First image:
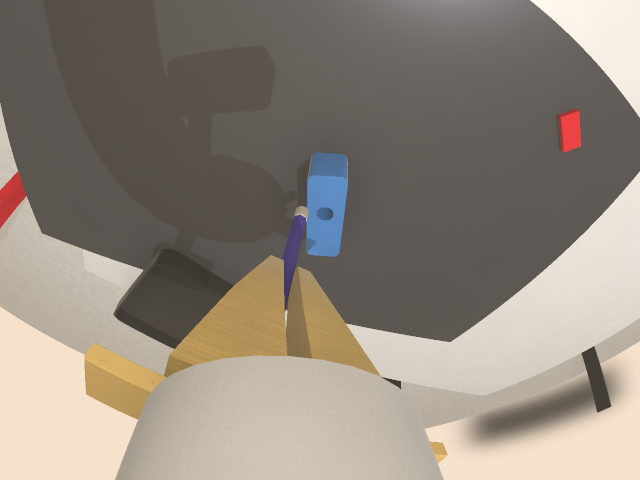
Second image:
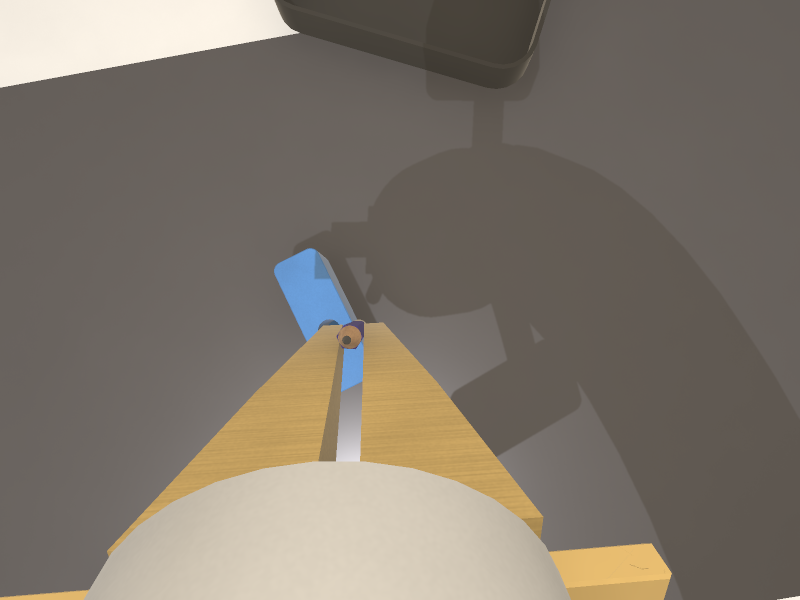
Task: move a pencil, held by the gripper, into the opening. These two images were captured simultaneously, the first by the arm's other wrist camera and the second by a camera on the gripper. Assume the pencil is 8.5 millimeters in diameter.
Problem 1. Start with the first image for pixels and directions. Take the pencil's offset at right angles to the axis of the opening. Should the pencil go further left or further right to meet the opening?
right
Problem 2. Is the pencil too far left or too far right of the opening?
left
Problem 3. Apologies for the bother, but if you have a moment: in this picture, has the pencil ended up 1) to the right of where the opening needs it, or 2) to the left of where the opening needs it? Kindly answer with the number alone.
2
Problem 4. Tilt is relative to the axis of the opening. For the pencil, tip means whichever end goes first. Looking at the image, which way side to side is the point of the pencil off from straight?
Right
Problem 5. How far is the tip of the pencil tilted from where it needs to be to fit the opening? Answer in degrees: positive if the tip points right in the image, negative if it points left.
+3°
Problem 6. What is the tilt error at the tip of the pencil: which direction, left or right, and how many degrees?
Right, 3°
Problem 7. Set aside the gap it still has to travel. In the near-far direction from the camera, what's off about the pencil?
It's too near the camera.
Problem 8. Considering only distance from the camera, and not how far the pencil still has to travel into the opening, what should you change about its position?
Move it farther from the camera
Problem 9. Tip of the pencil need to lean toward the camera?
Yes
